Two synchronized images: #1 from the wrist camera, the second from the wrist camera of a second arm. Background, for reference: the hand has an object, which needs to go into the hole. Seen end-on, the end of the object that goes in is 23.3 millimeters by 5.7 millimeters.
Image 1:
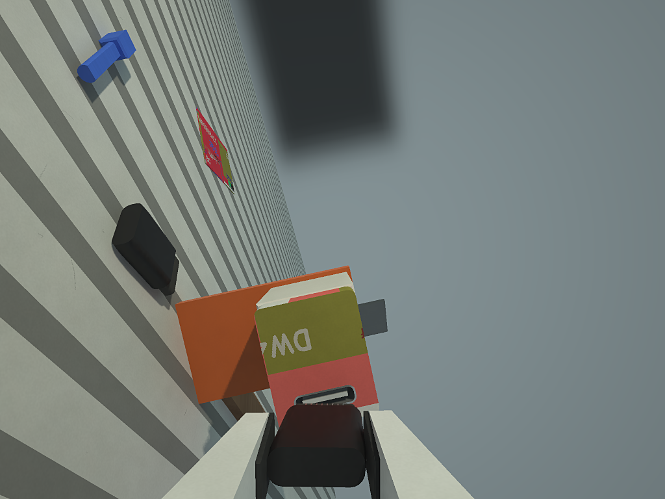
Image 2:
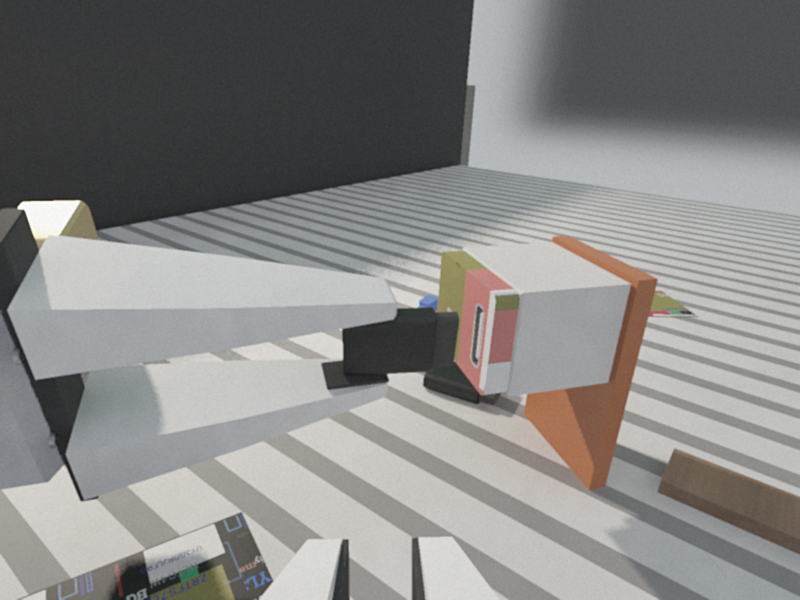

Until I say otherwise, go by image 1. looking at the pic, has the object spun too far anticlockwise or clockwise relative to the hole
clockwise

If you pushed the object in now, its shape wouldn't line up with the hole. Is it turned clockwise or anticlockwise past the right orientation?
It's turned clockwise past it.

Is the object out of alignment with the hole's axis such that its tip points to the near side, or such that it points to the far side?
Far side

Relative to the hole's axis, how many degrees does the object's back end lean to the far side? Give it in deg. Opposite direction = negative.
-9

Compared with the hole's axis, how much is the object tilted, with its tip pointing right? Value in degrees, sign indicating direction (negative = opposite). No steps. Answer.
3

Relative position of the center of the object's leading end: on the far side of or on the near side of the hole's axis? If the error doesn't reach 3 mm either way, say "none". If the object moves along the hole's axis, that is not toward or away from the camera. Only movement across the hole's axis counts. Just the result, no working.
none
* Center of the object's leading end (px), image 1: [324, 411]
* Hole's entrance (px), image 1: [325, 399]
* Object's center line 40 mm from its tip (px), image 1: [316, 464]
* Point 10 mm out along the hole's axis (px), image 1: [325, 412]
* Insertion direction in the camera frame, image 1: [-0.02, -0.05, 1.00]
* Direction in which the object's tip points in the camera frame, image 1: [0.03, 0.11, 0.99]
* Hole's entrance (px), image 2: [477, 336]
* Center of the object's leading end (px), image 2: [454, 339]
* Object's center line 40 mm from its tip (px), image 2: [346, 344]
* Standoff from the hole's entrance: 0.9 cm
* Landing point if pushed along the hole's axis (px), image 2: [477, 336]
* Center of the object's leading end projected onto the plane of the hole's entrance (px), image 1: [324, 399]
